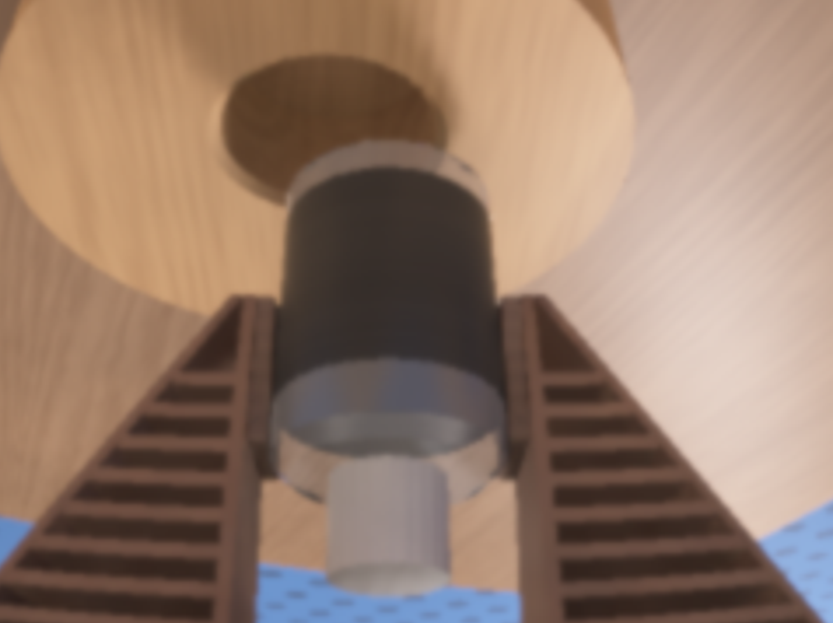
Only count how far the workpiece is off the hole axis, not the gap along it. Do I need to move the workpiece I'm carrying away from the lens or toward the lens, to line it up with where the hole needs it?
I need to move it toward the lens.

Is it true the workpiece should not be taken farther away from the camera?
Yes

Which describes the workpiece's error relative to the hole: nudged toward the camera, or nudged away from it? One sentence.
It's nudged away from the camera.

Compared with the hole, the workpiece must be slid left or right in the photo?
Left

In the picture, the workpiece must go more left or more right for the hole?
More left
